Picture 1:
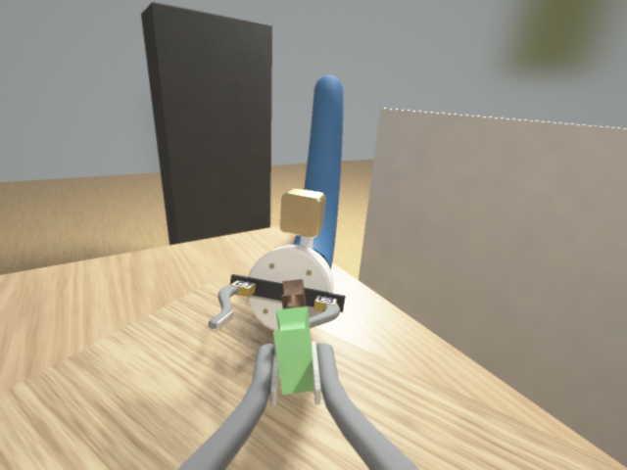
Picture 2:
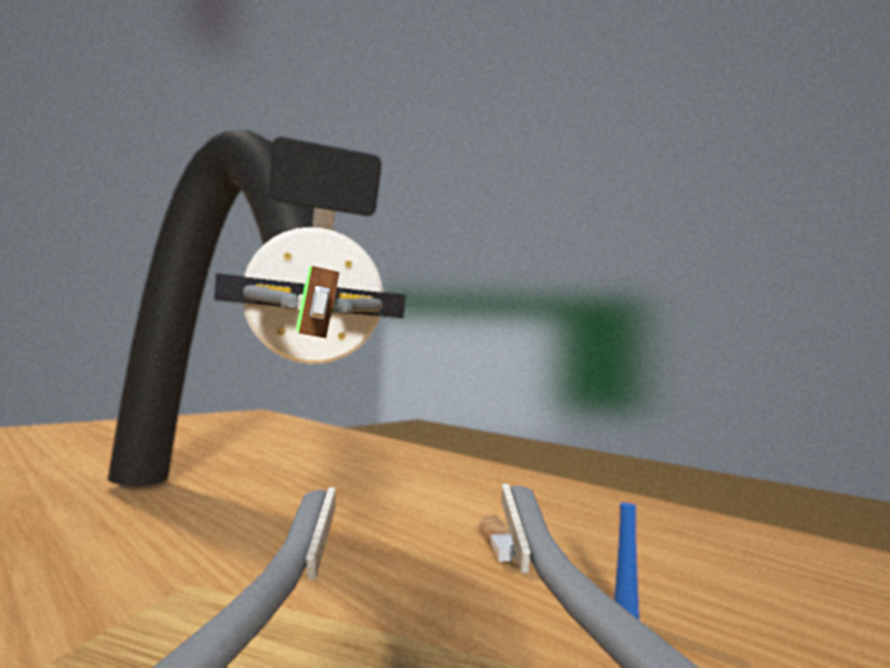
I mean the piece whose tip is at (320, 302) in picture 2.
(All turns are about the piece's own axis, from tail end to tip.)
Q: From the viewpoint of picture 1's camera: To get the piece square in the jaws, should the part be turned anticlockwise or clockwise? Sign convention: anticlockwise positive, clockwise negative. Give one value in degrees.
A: -6.0
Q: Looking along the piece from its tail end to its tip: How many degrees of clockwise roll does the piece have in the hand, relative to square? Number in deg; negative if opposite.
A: -6.0
